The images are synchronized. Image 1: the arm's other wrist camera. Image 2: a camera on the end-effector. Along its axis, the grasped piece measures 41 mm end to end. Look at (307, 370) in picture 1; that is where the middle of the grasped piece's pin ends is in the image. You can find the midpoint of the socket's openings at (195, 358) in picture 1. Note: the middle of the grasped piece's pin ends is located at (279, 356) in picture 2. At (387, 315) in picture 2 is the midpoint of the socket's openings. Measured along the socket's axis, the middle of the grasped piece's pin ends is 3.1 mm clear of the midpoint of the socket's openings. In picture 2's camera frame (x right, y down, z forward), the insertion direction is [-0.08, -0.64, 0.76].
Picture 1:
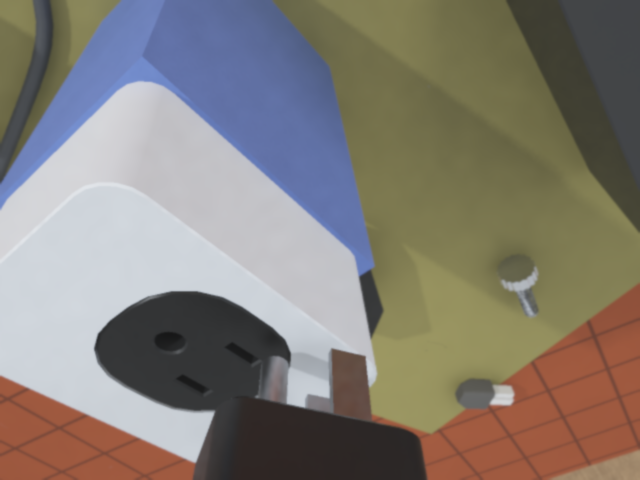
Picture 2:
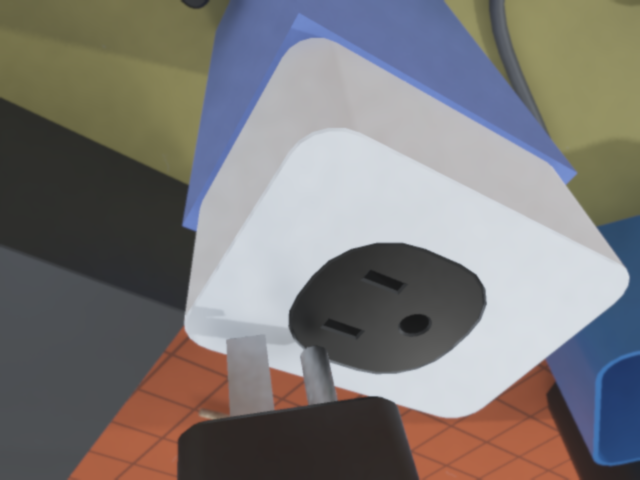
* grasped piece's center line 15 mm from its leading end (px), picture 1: (306, 446)
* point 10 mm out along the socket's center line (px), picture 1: (190, 407)
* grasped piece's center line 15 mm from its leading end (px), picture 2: (290, 438)
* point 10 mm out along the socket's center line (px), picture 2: (398, 363)
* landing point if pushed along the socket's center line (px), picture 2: (278, 342)
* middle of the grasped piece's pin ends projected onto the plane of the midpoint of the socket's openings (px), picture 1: (305, 356)
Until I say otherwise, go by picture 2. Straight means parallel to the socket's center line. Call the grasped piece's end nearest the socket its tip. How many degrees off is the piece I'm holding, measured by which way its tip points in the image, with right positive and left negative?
-5°
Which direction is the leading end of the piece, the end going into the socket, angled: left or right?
left
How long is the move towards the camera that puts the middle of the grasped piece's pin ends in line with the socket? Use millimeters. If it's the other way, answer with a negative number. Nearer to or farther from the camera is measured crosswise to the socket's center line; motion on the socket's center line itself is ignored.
3
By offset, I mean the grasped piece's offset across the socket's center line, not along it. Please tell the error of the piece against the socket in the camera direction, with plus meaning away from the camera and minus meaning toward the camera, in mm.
+3 mm
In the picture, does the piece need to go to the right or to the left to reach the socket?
It needs to go to the right.
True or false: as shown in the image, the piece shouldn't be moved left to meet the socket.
True
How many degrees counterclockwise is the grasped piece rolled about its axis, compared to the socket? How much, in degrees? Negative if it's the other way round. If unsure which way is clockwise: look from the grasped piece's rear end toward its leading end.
31
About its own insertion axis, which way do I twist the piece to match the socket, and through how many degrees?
Clockwise, through 31 degrees.
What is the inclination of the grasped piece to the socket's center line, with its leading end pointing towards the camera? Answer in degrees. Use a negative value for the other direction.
3
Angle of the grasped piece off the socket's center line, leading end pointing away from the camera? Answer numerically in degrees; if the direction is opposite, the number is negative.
-3
